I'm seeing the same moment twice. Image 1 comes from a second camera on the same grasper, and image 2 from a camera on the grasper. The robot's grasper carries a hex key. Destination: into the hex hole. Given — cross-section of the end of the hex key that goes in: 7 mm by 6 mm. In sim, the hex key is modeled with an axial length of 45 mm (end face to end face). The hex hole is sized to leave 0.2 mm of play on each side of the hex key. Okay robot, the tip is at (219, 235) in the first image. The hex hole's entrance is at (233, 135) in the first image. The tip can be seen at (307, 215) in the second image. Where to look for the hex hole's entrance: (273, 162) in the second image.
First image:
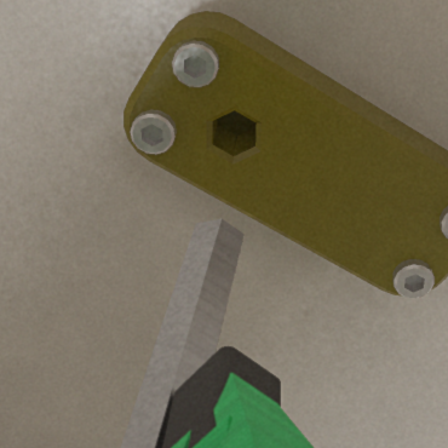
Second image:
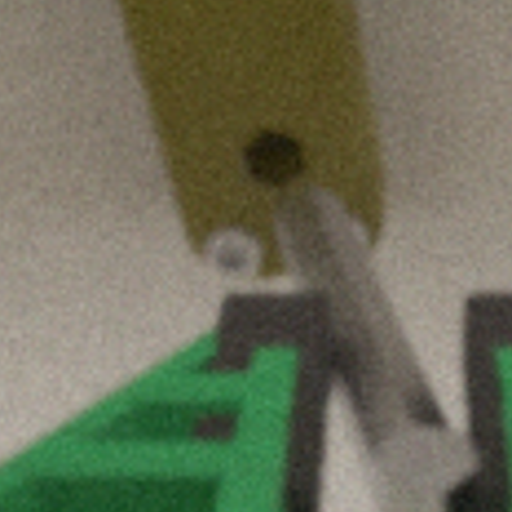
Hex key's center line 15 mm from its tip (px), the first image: (189, 339)
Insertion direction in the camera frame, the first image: [0.00, -0.35, 0.94]
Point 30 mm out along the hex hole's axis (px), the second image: (243, 325)
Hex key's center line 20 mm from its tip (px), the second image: (353, 325)
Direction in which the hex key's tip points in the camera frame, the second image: [-0.25, -0.48, 0.84]
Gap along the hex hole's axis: 1.73 cm
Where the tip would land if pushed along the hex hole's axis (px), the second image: (317, 133)
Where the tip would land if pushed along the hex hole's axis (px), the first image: (230, 172)
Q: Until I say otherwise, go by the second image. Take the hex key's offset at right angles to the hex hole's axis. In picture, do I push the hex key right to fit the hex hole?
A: No
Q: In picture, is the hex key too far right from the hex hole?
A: Yes
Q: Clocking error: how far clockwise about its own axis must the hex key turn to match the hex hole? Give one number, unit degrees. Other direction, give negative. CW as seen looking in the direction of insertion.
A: -9
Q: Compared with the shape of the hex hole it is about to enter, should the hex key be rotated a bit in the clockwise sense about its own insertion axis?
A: No
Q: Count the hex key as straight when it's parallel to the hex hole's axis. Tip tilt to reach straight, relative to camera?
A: 6° toward the camera.
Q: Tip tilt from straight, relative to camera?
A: 6° away from the camera.
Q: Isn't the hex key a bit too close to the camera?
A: Yes
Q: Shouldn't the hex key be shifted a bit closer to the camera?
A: No
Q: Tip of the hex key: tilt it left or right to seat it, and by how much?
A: Right by 14°
